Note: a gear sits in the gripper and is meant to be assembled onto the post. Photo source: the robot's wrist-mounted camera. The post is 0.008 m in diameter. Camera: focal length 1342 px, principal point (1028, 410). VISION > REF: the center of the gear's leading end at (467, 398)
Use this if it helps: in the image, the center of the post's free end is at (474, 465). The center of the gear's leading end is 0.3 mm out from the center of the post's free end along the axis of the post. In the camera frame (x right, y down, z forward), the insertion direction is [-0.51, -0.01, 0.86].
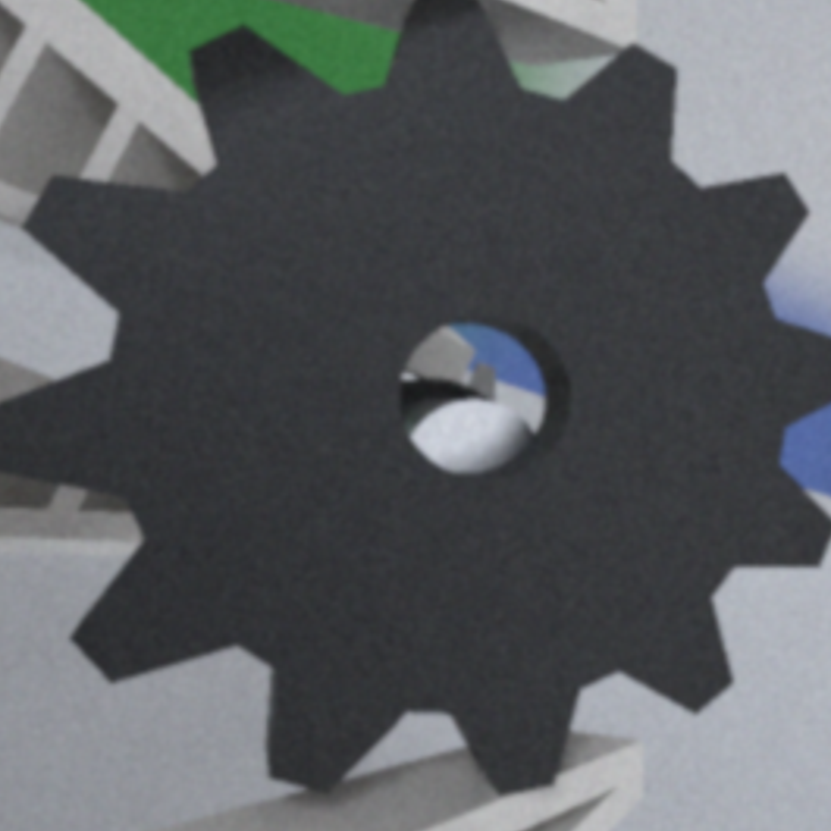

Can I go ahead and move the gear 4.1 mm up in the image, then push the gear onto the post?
Not yet. That move goes the wrong way. Move the gear 4.1 mm down in the image. Then guide it straight on.
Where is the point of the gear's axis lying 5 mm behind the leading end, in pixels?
(480, 397)
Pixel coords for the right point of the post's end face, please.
(542, 463)
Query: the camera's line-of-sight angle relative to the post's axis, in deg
8.9 deg
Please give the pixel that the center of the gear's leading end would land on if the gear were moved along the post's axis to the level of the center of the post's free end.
(466, 398)
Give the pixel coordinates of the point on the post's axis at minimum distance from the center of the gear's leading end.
(475, 465)
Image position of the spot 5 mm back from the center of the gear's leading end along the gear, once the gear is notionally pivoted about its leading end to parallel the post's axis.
(480, 398)
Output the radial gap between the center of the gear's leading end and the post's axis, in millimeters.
4.1 mm
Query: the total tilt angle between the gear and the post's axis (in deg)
0.3 deg
